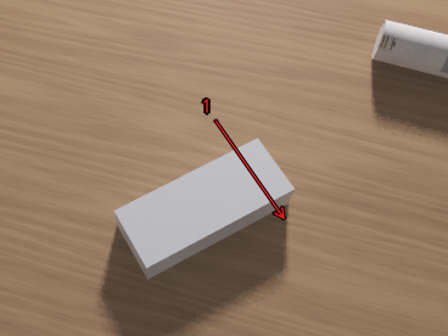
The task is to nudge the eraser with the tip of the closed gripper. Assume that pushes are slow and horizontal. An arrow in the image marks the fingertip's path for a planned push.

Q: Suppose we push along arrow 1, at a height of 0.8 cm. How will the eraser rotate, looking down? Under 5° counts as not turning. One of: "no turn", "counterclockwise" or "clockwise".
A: clockwise

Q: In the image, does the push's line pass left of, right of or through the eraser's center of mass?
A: Right of it

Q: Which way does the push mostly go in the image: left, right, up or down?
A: down

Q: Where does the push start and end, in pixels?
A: From (215, 120) to (283, 218)
